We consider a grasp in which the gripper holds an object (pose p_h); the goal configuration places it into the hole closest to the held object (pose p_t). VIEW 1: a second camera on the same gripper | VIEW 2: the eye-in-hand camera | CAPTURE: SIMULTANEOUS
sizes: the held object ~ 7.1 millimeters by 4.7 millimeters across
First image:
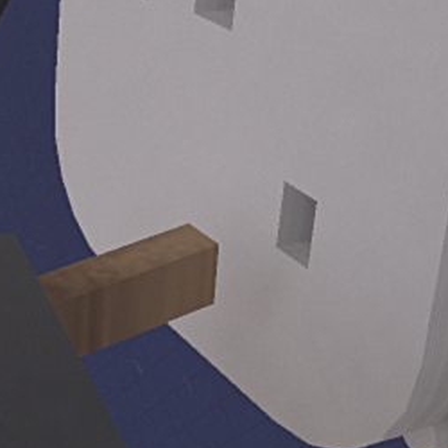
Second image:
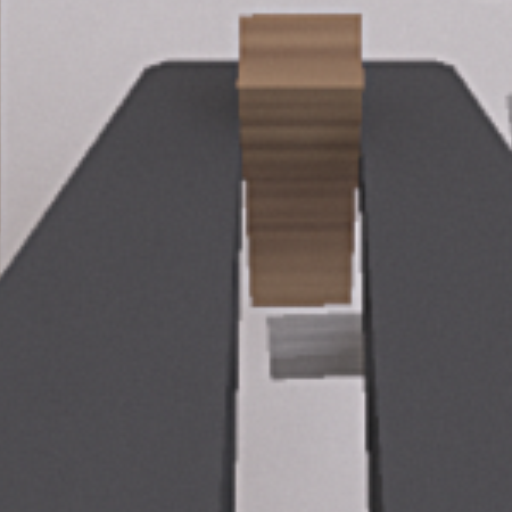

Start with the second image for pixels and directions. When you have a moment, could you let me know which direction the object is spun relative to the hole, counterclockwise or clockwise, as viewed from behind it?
Clockwise
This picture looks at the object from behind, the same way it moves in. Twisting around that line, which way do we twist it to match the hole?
Counterclockwise.
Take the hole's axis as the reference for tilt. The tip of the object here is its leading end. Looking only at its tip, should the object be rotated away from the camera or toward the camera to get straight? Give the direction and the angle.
Toward the camera, 7°
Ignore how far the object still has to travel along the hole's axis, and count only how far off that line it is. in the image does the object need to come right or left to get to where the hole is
right
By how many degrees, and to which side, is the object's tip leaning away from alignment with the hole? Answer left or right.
3 degrees, right
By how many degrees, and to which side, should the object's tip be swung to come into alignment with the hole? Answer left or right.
3 degrees, left
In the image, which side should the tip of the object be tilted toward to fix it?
Left
